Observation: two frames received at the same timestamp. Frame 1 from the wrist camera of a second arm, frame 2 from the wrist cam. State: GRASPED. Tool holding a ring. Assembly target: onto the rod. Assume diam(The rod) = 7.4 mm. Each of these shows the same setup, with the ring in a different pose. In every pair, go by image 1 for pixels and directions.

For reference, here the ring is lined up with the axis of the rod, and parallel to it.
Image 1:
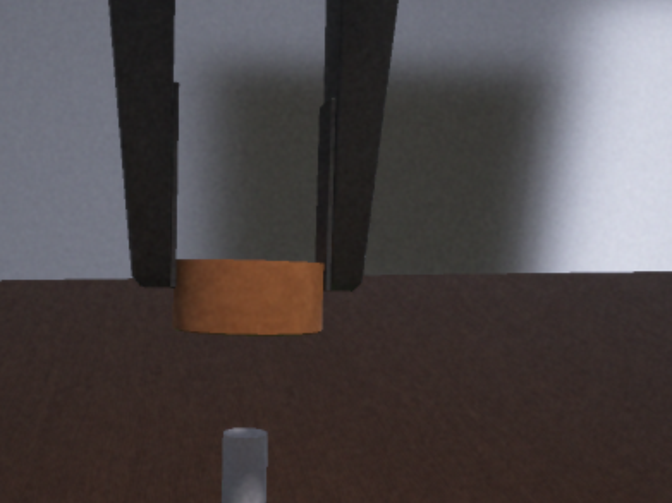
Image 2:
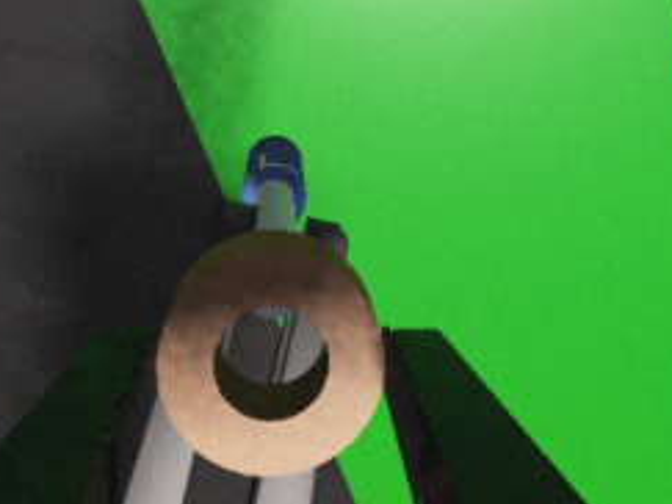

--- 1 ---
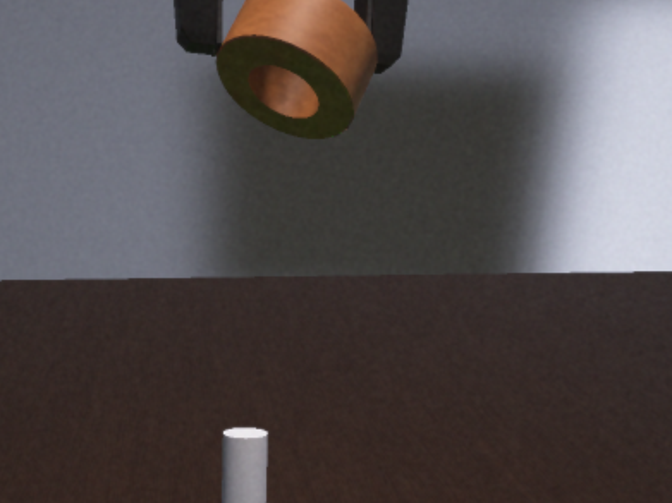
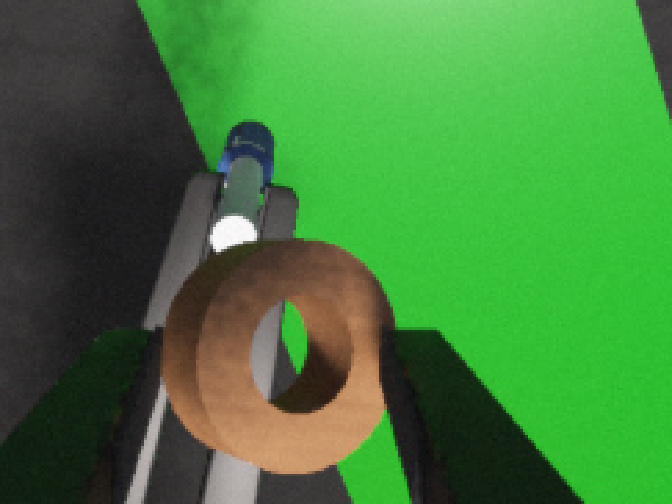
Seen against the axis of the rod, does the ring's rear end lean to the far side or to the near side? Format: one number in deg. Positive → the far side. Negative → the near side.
19.3

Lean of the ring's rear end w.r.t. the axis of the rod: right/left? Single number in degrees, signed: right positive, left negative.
21.9
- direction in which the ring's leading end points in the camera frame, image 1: [-0.38, 0.88, -0.27]

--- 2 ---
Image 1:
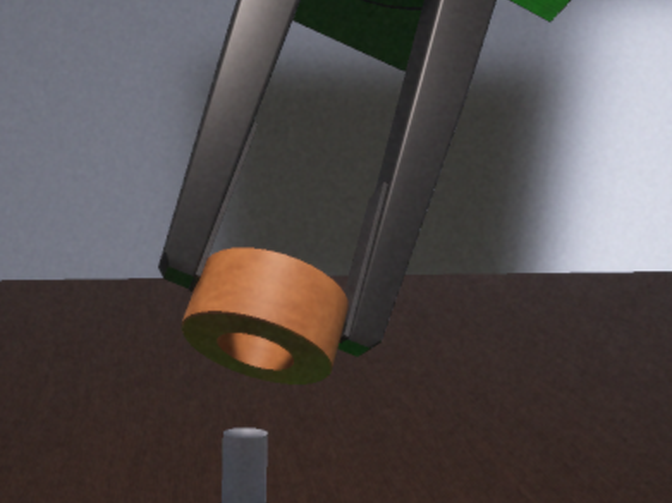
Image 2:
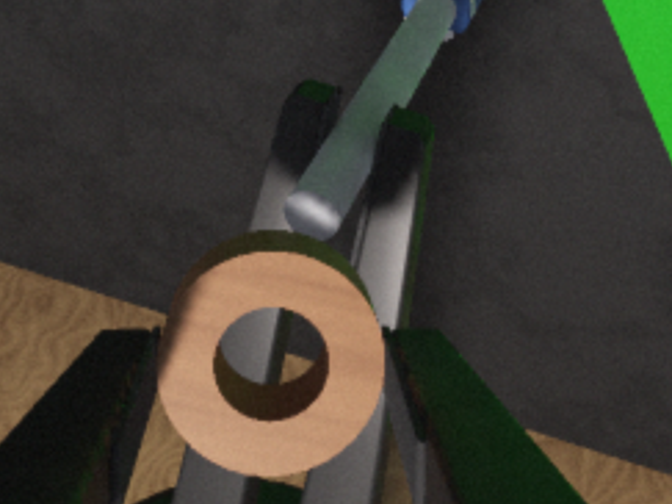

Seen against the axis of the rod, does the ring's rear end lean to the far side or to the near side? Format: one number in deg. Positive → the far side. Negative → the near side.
28.3

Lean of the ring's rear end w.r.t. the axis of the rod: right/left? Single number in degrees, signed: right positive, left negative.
15.4
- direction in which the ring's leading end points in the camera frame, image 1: [-0.26, 0.87, -0.42]
